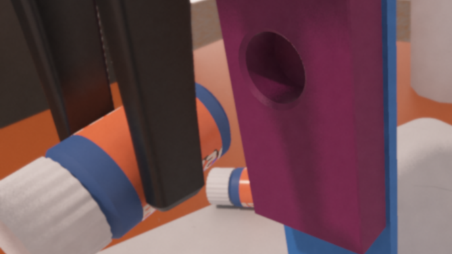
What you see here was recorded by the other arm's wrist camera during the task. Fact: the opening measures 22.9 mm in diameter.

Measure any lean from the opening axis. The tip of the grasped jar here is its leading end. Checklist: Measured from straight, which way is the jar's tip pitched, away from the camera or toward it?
The tip is pitched 3° toward the camera.
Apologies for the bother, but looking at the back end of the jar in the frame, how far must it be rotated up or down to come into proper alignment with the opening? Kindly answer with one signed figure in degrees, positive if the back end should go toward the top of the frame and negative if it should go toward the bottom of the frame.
+5°
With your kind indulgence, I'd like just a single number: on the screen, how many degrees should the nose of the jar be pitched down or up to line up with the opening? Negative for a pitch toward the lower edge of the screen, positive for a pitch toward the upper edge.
-5°
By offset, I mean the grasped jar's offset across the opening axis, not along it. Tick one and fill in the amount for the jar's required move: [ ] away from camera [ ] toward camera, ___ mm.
Away from camera, 8.7 mm
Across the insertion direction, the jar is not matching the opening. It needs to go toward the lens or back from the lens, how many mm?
Back from the lens, 8.7 mm.
